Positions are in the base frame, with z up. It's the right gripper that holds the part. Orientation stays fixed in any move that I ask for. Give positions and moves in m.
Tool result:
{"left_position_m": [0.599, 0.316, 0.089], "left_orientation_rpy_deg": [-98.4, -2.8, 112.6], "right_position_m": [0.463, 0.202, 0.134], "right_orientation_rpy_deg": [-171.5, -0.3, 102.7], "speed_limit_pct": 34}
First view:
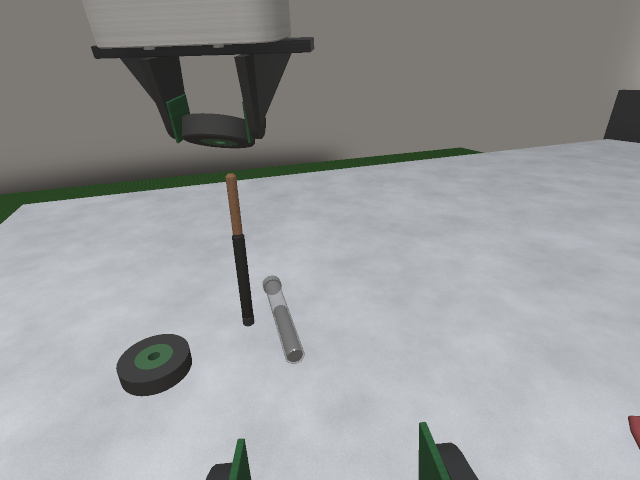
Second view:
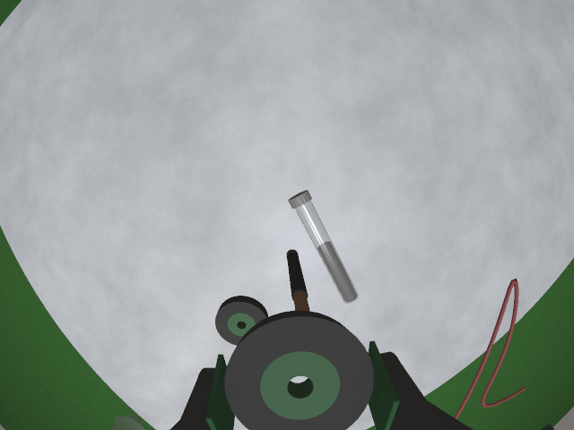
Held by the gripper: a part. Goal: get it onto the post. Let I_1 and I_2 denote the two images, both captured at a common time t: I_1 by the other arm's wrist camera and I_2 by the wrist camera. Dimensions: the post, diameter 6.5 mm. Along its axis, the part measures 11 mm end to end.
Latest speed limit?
34%
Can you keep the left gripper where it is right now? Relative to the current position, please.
[0.000, 0.000, 0.000]
